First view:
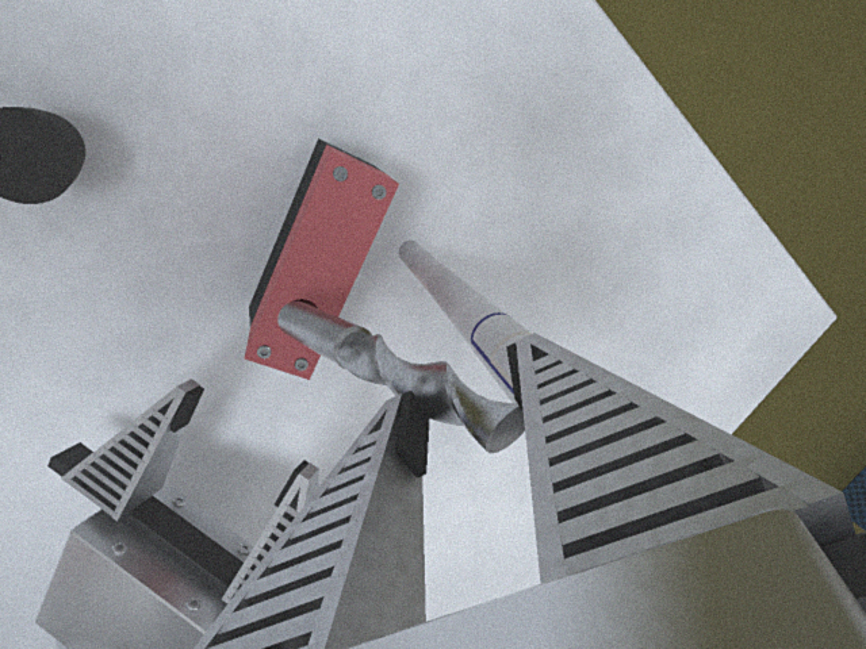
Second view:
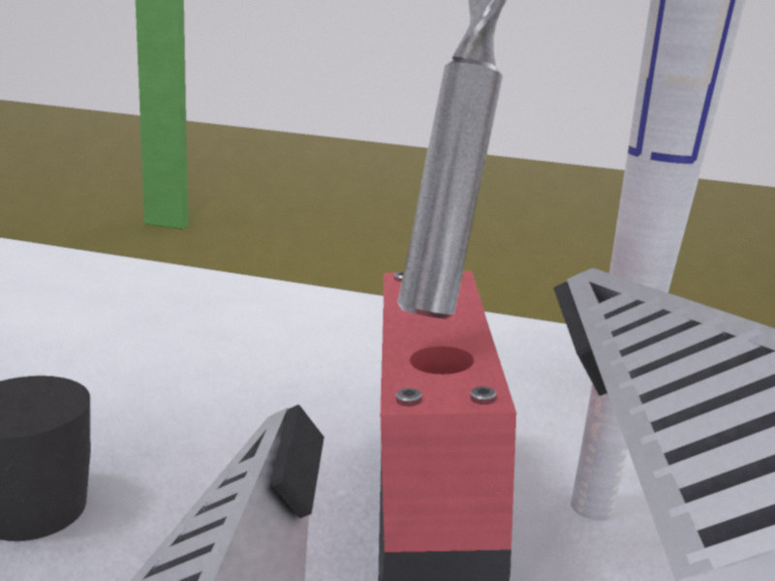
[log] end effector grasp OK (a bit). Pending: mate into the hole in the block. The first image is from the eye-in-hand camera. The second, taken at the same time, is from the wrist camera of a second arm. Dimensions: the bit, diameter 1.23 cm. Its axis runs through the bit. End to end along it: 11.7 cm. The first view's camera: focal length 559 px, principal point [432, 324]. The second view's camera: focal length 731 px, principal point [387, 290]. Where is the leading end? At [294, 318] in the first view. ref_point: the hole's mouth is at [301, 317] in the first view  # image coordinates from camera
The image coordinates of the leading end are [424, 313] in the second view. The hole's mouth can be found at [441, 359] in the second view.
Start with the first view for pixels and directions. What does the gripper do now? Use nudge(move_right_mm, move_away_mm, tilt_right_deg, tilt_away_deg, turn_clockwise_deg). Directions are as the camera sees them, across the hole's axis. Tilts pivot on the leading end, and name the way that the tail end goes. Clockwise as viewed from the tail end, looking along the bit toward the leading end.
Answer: nudge(2.4, 3.2, -18, 11, 0)
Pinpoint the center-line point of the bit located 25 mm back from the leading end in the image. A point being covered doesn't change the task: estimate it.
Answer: [320, 331]
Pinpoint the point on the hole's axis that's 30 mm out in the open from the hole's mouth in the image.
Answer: [302, 350]
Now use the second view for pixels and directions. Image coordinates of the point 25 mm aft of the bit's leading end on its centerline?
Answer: [448, 197]
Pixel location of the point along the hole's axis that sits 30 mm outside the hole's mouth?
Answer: [441, 224]
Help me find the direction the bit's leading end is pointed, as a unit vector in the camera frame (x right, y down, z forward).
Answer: [-0.19, 0.98, 0.07]
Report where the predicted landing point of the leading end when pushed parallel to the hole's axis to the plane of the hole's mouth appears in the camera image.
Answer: [425, 356]
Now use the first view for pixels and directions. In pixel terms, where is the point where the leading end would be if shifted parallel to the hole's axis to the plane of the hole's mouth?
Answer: [294, 308]
